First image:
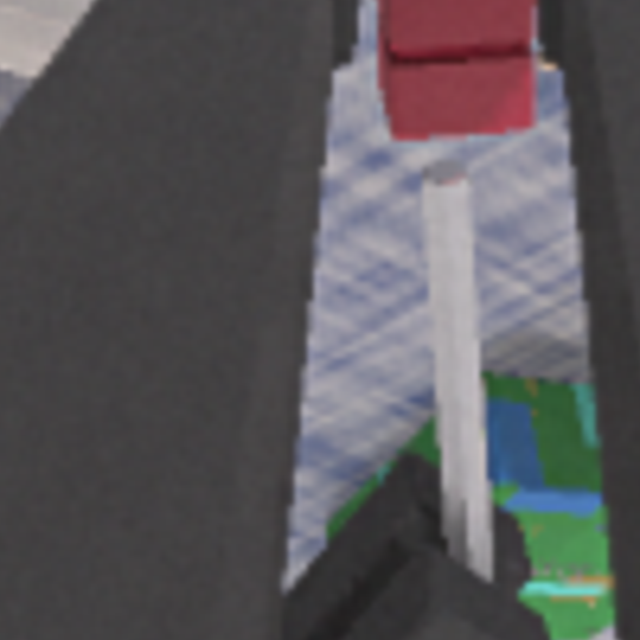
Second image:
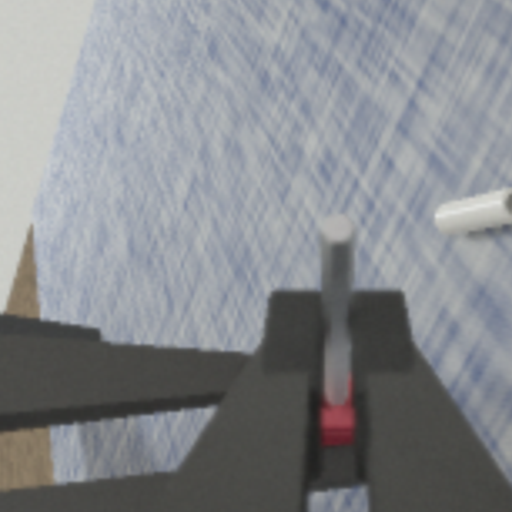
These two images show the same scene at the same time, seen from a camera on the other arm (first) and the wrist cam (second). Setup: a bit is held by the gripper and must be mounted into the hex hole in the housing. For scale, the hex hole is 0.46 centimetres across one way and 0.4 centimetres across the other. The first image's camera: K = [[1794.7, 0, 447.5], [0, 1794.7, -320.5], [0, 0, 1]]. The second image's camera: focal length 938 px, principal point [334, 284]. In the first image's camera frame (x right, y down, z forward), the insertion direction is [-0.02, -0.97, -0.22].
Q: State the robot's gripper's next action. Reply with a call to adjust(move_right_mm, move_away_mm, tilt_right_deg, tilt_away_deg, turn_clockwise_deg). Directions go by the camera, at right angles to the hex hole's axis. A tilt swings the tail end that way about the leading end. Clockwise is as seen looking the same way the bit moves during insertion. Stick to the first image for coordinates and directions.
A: adjust(0.8, -1.4, -2, -1, -22)
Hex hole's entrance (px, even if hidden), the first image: [454, 107]
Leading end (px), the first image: [444, 169]
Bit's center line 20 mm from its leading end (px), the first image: [459, 397]
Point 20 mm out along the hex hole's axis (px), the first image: [459, 343]
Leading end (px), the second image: [336, 396]
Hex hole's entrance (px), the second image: [328, 399]
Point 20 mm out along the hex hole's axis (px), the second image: [327, 374]
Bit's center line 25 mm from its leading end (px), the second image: [337, 356]
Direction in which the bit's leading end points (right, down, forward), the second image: [0.00, 0.36, 0.93]
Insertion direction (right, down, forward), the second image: [0.00, 0.32, 0.95]
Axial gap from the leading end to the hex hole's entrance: 6 mm
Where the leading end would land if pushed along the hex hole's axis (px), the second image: [336, 402]
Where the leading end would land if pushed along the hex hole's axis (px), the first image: [443, 99]
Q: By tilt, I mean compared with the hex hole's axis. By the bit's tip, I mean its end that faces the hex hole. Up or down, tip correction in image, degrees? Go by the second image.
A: Up 2°
